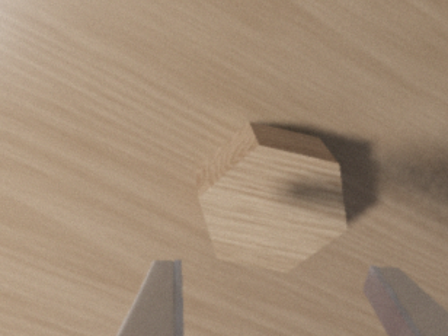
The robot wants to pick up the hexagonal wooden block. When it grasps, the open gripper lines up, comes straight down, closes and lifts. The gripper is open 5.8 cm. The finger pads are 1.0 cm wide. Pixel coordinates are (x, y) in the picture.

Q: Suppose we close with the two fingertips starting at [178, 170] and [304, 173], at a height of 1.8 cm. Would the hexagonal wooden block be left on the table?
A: Yes.
